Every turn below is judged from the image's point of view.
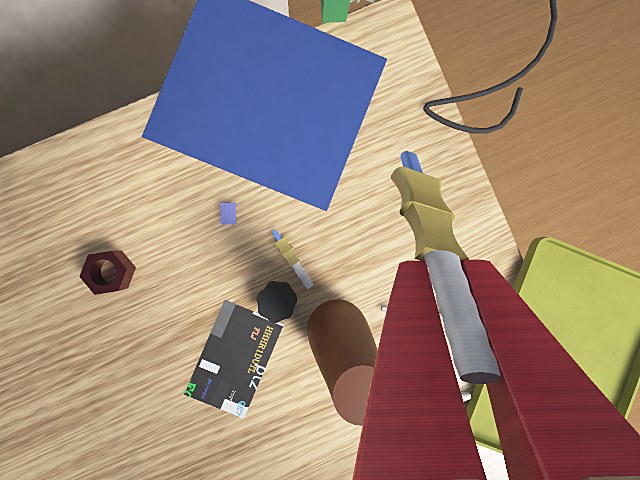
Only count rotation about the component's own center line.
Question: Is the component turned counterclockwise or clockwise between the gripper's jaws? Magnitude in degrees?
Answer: clockwise, 24°
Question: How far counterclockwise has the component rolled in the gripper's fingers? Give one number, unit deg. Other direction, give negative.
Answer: -24
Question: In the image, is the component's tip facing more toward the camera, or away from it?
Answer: away
